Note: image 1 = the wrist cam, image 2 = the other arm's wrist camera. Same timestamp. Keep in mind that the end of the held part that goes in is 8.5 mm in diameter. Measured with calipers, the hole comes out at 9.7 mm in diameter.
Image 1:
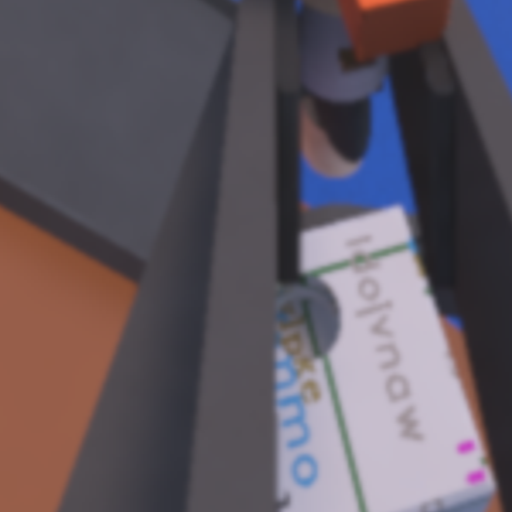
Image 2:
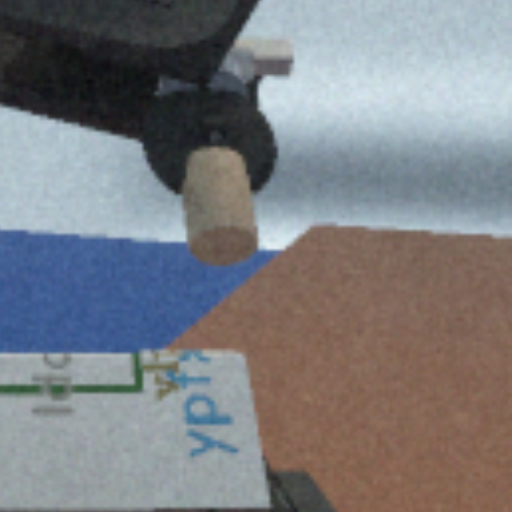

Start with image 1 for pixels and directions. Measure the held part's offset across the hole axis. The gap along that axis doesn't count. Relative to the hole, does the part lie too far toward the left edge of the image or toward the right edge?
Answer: It lies too far toward the right edge.
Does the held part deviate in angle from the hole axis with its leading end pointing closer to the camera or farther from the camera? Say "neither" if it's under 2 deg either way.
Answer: neither
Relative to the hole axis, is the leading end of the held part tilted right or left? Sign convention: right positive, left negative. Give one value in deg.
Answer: 0
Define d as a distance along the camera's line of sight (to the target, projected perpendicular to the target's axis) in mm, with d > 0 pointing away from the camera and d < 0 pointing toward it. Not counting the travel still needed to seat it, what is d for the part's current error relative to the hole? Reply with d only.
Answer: 13
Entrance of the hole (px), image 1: (305, 316)
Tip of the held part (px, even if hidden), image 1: (333, 145)
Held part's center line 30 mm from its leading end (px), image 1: (340, 18)
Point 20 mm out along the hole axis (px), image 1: (308, 255)
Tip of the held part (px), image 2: (223, 246)
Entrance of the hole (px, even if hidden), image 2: (135, 428)
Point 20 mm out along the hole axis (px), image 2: (122, 273)
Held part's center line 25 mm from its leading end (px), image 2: (201, 91)
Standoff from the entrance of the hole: 19 mm
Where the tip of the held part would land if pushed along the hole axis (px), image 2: (249, 397)
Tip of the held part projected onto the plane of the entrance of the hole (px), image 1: (328, 207)
